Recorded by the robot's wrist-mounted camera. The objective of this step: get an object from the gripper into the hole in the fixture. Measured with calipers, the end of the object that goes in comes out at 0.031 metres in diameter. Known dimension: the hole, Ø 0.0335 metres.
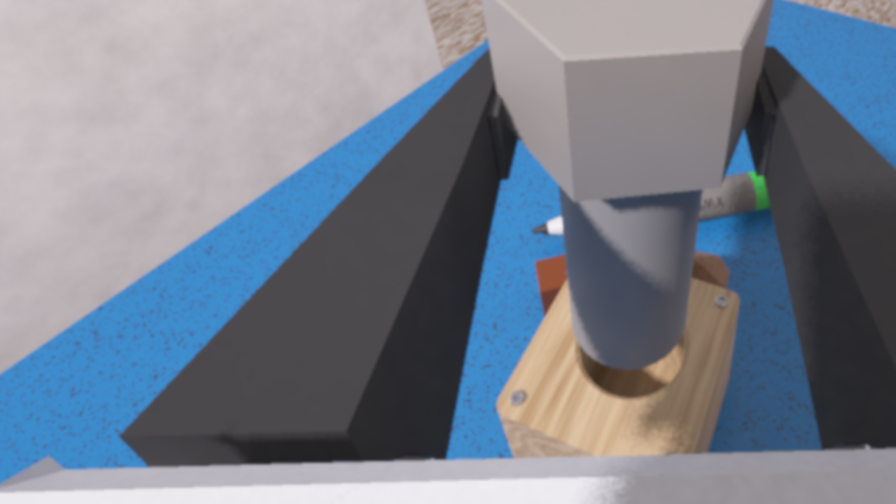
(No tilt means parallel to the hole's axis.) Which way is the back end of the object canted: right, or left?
It's canted right.

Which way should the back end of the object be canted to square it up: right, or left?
It should be canted left.

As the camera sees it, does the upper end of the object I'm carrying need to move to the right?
No

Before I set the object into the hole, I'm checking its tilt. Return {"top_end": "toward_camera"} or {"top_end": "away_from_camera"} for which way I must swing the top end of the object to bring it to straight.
{"top_end": "away_from_camera"}

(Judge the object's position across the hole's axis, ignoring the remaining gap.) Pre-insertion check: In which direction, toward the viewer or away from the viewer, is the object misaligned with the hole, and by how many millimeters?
Toward the viewer, 10.3 mm

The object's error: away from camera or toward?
Toward the camera.
